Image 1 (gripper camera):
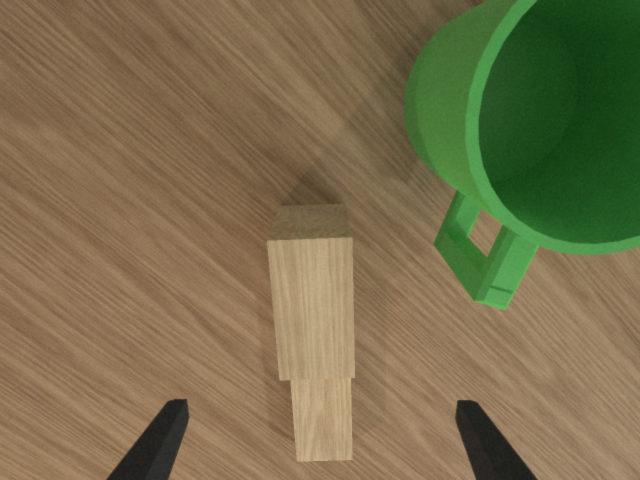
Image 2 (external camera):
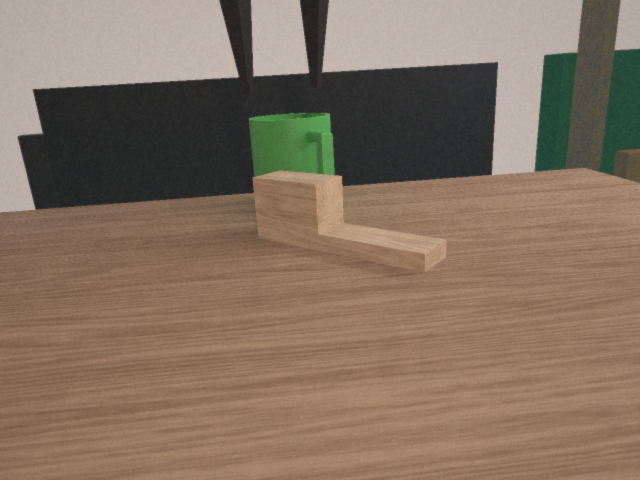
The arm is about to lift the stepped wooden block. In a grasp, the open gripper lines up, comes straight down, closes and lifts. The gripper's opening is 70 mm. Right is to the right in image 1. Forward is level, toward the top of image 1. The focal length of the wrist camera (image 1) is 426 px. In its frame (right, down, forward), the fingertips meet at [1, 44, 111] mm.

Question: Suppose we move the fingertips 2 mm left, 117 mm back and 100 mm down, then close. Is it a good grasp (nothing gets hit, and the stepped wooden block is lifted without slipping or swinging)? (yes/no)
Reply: no

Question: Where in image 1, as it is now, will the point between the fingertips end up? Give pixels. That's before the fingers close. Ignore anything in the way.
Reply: [317, 450]

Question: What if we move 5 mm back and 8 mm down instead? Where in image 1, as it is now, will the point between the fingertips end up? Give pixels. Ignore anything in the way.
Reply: [322, 402]

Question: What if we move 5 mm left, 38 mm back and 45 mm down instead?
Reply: [308, 405]

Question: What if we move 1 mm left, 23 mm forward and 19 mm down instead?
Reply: [317, 296]

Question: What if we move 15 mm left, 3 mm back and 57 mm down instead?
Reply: [282, 310]
